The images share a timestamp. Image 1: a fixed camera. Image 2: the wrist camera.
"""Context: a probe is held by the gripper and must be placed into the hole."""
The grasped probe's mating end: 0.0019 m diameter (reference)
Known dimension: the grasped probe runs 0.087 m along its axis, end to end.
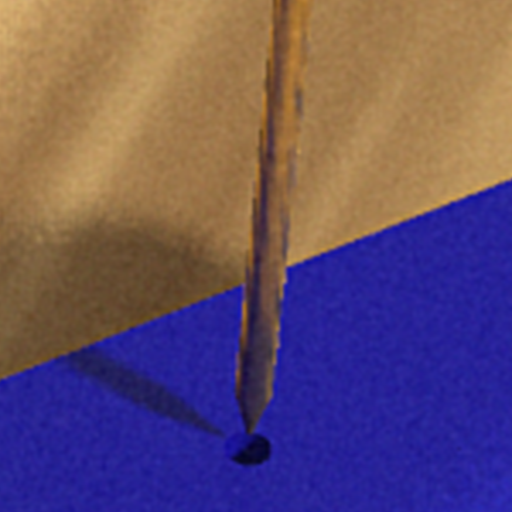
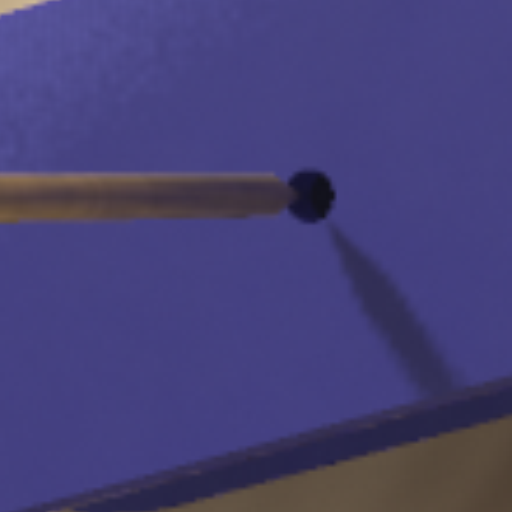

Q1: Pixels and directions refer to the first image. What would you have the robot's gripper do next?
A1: It's lined up and straight, so slide it straight in.
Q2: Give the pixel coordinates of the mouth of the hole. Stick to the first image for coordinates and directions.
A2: (247, 448)
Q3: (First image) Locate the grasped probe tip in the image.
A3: (249, 432)
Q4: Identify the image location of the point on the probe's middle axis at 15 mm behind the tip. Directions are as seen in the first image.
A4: (271, 213)
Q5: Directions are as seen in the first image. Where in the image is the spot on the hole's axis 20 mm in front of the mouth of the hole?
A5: (278, 155)
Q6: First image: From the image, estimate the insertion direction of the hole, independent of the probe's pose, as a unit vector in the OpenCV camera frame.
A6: [0.01, 0.70, 0.72]
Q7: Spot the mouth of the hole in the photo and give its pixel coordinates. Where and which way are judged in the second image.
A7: (309, 196)
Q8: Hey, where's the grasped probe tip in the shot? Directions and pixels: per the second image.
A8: (298, 195)
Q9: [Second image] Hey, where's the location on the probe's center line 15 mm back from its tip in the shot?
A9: (127, 196)
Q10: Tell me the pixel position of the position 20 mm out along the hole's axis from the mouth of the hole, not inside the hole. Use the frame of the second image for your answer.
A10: (78, 197)
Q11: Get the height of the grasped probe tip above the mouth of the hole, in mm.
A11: 1.2
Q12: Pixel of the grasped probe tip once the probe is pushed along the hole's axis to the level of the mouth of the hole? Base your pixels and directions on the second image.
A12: (310, 195)
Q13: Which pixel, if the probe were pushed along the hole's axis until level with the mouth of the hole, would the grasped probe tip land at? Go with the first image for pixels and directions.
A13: (247, 449)
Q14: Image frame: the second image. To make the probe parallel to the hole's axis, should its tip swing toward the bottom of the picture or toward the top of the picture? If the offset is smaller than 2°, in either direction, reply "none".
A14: none
